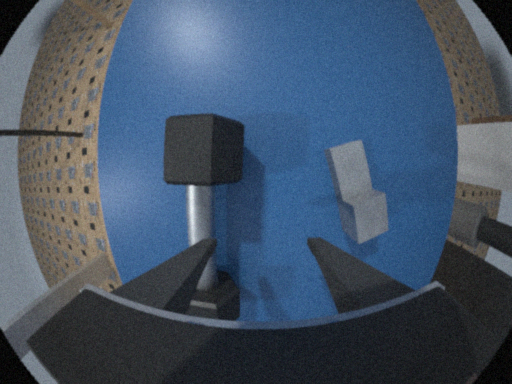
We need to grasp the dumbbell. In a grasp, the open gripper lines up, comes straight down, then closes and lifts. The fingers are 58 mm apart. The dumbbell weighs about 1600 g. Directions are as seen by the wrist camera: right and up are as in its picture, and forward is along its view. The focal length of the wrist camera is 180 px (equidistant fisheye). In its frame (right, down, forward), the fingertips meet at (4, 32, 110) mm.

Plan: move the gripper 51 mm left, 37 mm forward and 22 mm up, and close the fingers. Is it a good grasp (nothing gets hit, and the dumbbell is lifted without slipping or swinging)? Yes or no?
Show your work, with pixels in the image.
Open fingertips: (170, 203) and (233, 203)
Their height above the table: 23 mm
Way in: clear.
The fingers overlap it by 18 mm from their tips.
Width at the pads: 23 mm
Once gripped, the pads press on it head-on.
Weight: about 1600 g
Center of mass: (202, 239), 30 mm horizontally from the middle of where it's gripped
That's more twist than the pads can resist.
Answer: No
